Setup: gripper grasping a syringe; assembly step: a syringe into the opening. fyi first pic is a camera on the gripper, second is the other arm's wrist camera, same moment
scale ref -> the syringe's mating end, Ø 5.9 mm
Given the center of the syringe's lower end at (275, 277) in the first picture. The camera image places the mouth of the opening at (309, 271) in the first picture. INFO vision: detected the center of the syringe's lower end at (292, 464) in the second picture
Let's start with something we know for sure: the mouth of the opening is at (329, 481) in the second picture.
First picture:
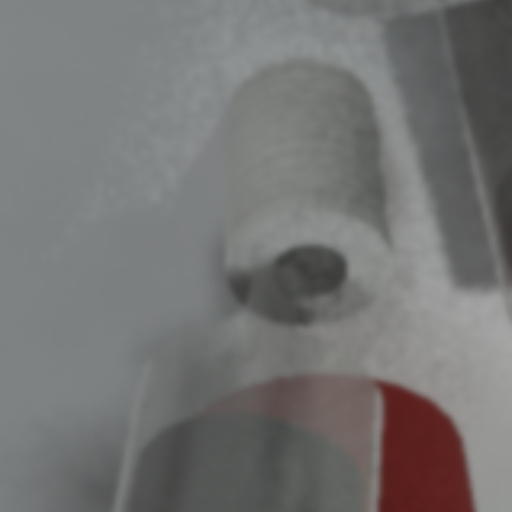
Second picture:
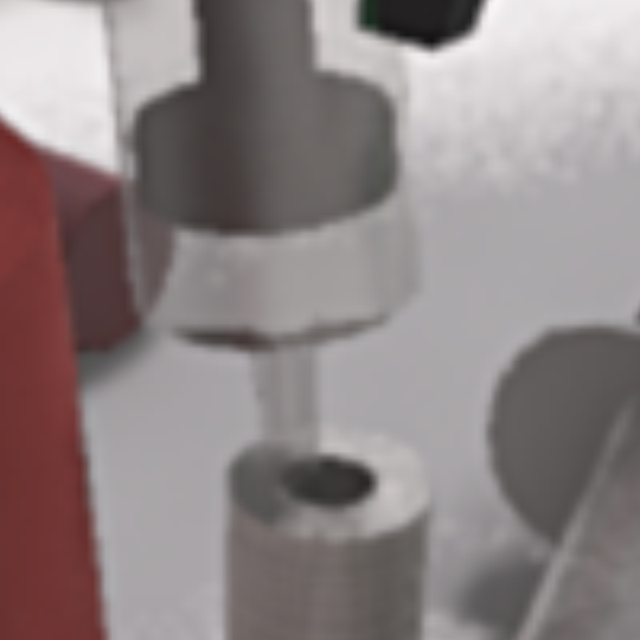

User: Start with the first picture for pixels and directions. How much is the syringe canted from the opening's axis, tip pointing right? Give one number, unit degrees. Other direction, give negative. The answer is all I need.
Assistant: +7
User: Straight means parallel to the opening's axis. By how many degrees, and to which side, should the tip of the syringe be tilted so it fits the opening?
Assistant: 7° to the left
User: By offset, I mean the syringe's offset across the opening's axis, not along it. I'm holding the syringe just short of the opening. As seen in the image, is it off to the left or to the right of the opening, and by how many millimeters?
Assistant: To the left, 3.6 mm
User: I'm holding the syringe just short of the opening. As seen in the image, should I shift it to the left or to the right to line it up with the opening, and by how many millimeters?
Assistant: To the right, 3.6 mm
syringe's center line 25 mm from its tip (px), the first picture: (251, 471)
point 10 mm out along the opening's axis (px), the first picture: (313, 343)
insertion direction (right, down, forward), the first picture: [0.00, -0.79, 0.61]
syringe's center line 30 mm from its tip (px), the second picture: (264, 140)
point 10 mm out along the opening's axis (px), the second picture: (333, 380)
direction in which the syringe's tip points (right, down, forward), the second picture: [0.11, 0.85, 0.51]
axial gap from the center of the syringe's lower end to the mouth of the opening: 0.04 cm
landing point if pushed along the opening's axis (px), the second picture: (292, 468)
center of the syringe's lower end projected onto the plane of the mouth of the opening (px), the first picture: (275, 274)
